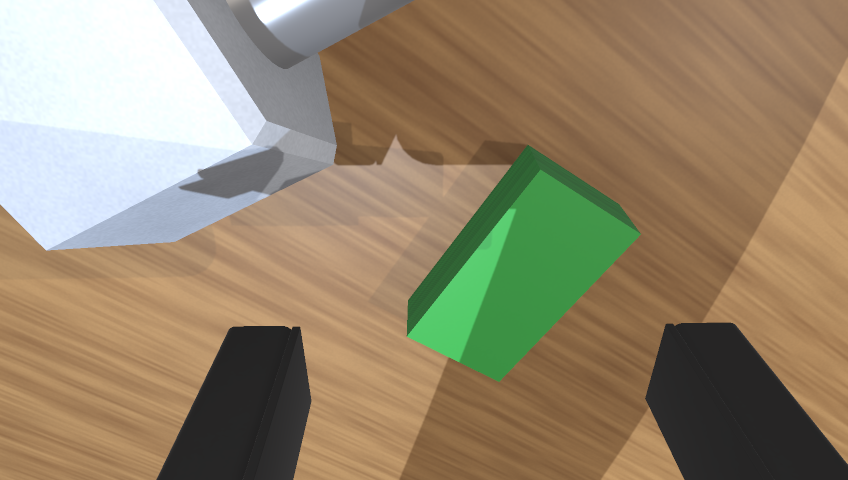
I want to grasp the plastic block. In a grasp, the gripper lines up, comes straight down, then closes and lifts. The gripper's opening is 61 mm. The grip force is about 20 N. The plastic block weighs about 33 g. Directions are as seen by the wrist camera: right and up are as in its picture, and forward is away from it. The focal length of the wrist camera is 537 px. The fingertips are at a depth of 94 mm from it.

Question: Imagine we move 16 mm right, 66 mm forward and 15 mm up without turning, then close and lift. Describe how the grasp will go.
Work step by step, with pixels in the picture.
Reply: Open fingertips: [407, 262] and [612, 260]
Their height above the table: 4 mm
Way in: clear.
The fingers overlap it by 14 mm from their tips.
Width at the pads: 50 mm
Once gripped, the pads press on it about 5° from head-on.
Weight: about 33 g
Center of mass: [512, 270], 0 mm horizontally from the middle of where it's gripped
The pads can hold that.
Answer: It's held firmly, and lifts cleanly.

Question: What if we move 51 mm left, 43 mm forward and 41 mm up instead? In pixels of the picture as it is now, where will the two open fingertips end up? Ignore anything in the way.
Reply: [143, 166] and [382, 164]

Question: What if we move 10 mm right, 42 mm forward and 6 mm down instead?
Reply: [381, 351] and [623, 349]

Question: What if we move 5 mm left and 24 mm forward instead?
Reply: [309, 337] and [586, 335]
